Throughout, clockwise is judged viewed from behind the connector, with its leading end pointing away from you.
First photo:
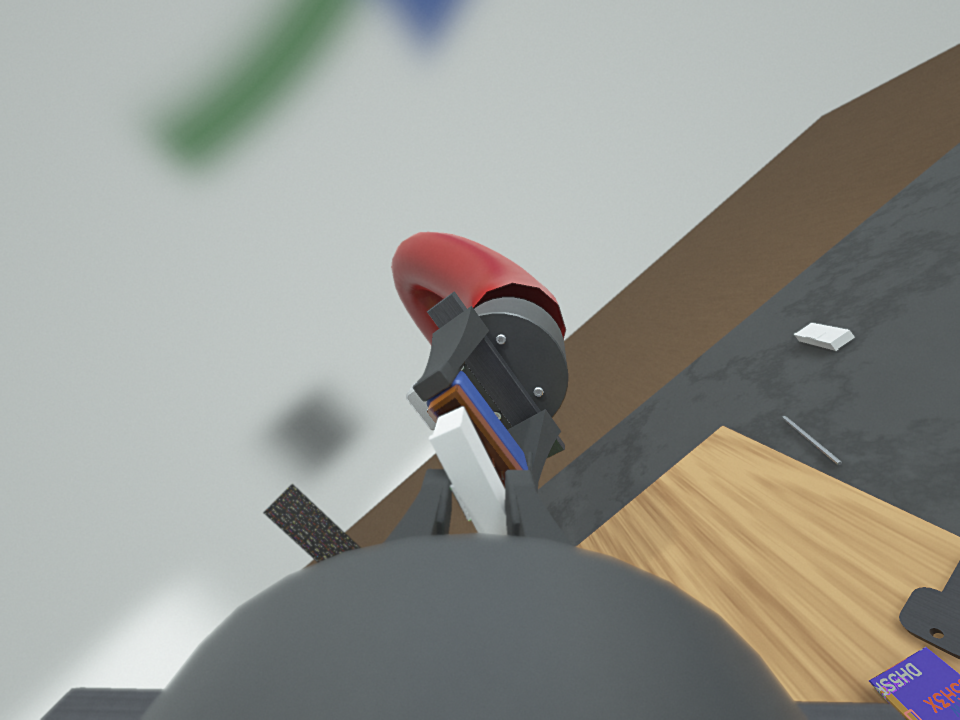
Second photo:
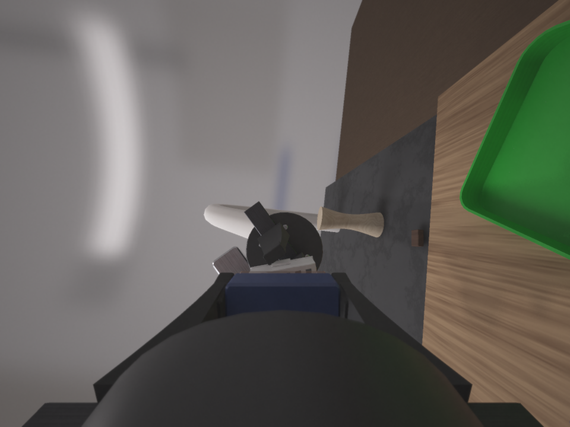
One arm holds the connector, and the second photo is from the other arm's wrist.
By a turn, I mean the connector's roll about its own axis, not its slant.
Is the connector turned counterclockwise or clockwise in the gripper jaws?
counterclockwise
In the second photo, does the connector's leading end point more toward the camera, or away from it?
toward
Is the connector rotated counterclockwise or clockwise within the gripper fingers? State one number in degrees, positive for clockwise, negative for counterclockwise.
-26
